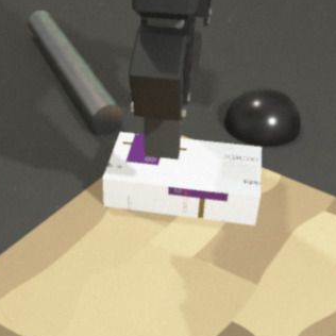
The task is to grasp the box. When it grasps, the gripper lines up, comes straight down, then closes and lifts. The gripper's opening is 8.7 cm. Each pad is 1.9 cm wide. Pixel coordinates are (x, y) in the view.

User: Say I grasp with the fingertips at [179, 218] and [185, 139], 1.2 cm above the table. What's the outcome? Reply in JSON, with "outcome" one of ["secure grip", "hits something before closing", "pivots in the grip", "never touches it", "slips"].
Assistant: {"outcome": "secure grip"}
